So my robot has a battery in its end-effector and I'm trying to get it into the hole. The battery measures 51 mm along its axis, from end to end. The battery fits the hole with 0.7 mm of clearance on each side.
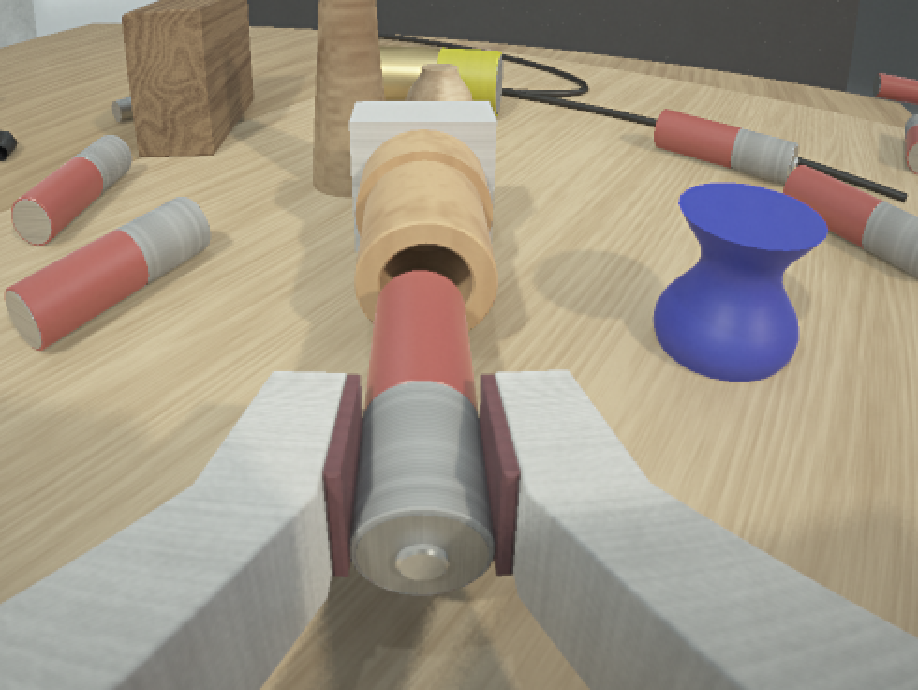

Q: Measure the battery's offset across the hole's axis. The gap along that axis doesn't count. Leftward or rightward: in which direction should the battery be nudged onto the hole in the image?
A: Rightward
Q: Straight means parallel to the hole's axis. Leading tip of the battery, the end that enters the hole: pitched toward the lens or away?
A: Away
